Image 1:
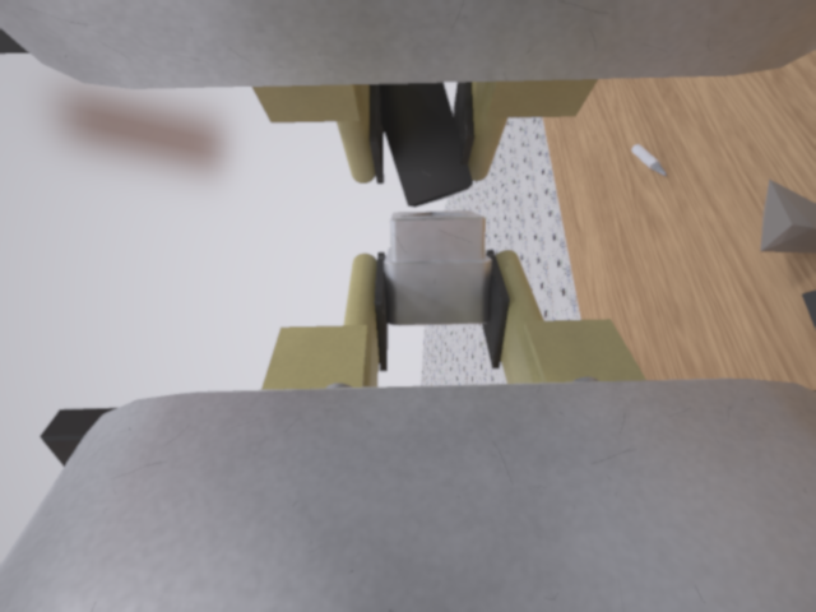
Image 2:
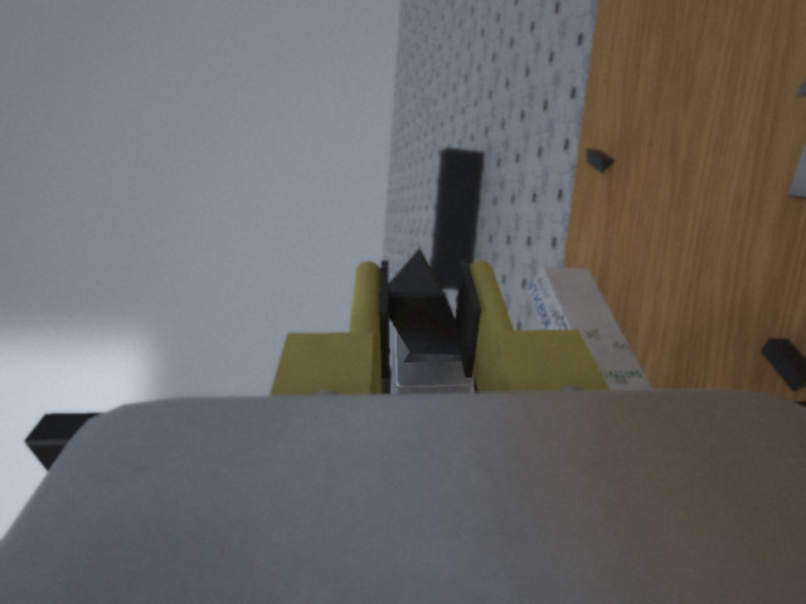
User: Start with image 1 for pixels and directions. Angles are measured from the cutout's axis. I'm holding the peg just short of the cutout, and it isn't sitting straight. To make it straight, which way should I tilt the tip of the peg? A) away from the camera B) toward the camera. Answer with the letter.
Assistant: A
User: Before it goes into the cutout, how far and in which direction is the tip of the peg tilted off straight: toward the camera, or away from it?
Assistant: 4° toward the camera
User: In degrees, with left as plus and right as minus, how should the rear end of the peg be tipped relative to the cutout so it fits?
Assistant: -17°
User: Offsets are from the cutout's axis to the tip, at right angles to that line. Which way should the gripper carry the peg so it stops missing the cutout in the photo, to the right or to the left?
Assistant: It should carry it to the left.
